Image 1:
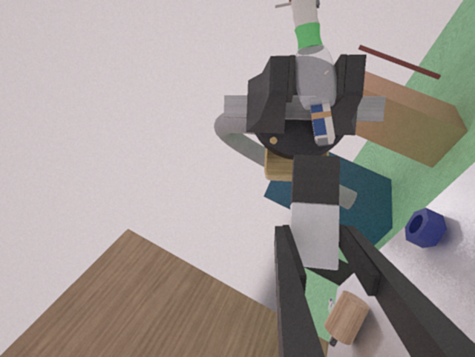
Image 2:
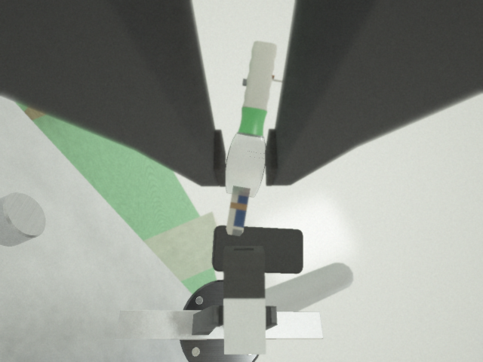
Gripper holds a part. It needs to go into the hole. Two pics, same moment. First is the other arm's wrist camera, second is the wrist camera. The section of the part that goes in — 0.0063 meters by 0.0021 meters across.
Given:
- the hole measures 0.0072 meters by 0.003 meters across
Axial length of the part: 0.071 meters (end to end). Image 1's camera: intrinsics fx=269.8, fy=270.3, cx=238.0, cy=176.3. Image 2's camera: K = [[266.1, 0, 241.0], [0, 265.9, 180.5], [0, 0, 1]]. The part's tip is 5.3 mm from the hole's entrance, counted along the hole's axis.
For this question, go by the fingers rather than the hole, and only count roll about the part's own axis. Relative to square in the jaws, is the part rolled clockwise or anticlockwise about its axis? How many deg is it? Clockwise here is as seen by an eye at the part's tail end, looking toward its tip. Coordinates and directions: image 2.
0 degrees

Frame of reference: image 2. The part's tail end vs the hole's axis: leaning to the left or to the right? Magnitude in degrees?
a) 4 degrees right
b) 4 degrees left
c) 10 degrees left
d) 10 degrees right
d

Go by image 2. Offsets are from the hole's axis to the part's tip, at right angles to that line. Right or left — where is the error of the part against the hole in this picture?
Left
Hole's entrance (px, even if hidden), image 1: (314, 159)
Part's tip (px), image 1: (325, 144)
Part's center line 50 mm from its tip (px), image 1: (305, 20)
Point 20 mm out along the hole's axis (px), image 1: (316, 105)
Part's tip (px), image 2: (233, 234)
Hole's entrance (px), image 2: (243, 249)
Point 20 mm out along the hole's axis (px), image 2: (243, 194)
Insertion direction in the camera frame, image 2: [0.01, 1.00, 0.00]
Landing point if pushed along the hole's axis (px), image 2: (234, 249)
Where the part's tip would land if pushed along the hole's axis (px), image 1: (325, 159)

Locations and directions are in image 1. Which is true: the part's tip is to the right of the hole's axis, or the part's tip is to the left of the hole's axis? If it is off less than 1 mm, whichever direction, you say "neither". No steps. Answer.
Right
